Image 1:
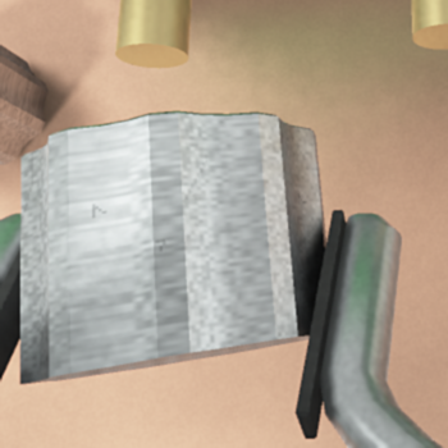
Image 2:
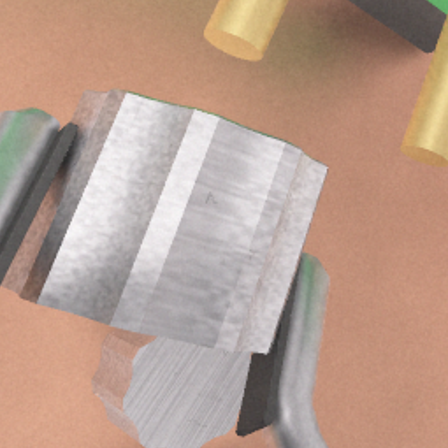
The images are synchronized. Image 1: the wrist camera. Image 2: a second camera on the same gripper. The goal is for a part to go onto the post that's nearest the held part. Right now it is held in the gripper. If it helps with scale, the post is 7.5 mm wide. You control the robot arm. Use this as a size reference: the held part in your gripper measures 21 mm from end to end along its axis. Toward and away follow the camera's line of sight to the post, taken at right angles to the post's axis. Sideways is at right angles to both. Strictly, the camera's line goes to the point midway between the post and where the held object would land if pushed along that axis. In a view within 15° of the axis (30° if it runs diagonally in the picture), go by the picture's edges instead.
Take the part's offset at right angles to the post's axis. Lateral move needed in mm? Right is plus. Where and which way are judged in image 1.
-3.2 mm
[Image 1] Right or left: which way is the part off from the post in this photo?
It's off to the right.
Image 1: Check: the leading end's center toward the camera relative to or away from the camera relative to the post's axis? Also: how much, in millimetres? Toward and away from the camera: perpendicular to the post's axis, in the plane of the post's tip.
0.4 mm away
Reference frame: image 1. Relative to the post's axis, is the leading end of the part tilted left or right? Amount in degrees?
5.9° left
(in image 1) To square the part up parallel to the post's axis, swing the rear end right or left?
Left
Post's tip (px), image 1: [152, 56]
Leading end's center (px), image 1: [177, 149]
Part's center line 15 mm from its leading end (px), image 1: [184, 291]
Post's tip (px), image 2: [233, 45]
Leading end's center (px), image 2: [211, 133]
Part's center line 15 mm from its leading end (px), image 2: [163, 258]
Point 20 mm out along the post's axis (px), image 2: [157, 201]
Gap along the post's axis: 10.3 mm
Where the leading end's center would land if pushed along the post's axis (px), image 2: [246, 58]
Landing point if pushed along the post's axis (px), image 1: [183, 59]
